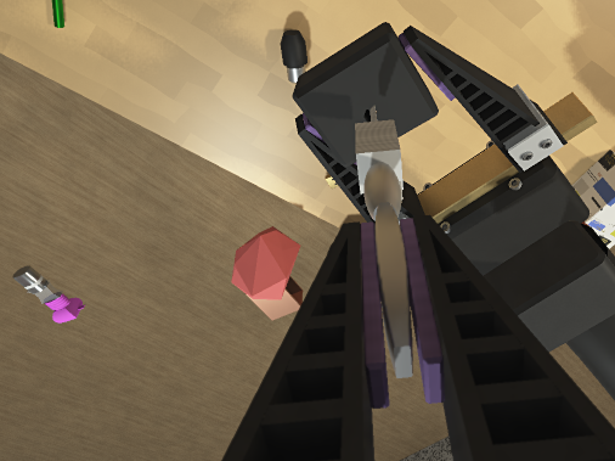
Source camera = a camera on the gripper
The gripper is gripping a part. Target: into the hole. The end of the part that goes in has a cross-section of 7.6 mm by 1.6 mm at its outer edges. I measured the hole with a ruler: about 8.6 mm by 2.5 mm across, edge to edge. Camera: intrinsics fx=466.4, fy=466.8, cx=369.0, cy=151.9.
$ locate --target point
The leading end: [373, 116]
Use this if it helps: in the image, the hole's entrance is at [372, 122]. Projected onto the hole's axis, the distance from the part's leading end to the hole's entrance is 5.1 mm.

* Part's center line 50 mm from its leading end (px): [384, 211]
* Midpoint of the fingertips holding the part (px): [388, 237]
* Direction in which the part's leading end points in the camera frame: [-0.04, -0.44, 0.90]
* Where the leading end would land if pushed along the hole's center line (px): [372, 110]

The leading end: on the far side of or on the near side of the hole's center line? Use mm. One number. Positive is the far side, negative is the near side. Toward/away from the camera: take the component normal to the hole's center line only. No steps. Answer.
-3.6

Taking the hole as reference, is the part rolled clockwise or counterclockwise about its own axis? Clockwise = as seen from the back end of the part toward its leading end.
Clockwise

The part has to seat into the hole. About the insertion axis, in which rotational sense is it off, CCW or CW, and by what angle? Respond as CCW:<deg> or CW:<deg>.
CW:27
